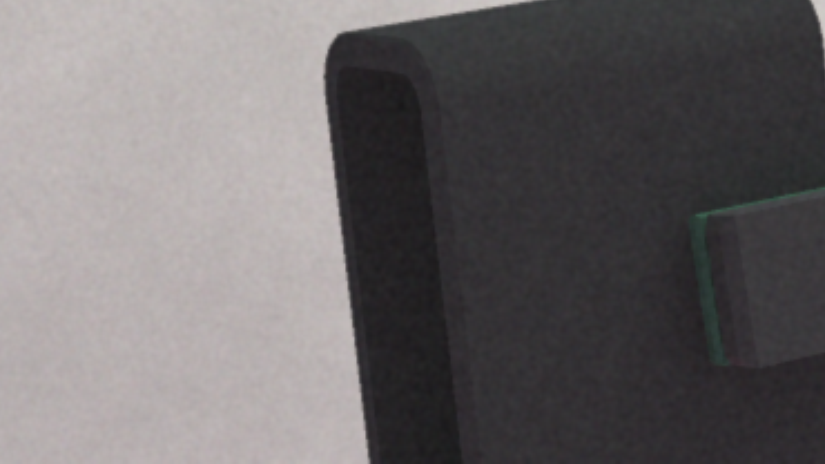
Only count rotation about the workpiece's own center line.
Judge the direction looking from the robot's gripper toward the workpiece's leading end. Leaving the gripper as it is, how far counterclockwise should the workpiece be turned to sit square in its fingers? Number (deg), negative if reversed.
-5
